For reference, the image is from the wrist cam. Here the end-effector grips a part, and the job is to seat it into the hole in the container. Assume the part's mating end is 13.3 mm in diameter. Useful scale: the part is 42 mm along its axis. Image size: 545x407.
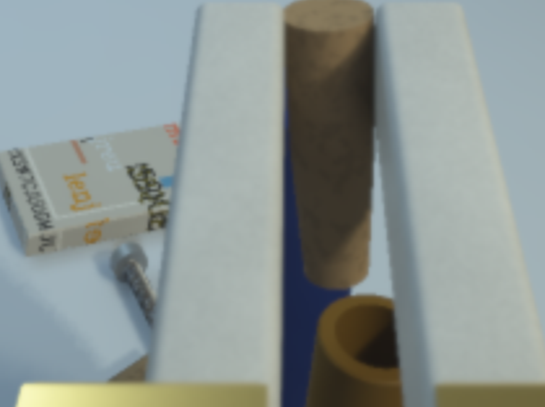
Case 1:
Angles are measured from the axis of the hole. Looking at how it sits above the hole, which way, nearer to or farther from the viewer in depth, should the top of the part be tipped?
Toward the viewer

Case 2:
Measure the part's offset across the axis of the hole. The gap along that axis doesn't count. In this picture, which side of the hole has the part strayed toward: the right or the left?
It has strayed toward the left.

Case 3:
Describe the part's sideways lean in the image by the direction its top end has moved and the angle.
Left, 10°

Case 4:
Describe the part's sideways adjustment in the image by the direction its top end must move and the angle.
Right, 10°
